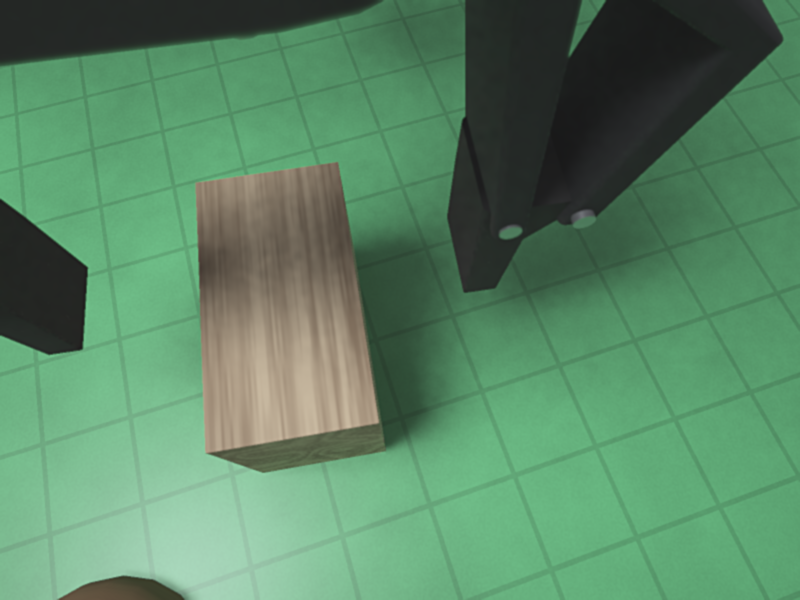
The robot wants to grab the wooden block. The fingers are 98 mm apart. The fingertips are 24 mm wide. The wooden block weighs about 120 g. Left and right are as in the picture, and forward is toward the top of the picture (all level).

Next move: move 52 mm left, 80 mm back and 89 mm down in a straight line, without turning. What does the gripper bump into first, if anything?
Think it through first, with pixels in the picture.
Path of the gripper's tip: (273, 279) to (165, 581)
Height above the table: 64 mm to -24 mm
After 55 mm, a finger hits the wooden block at (378, 423).
Answer: The wooden block
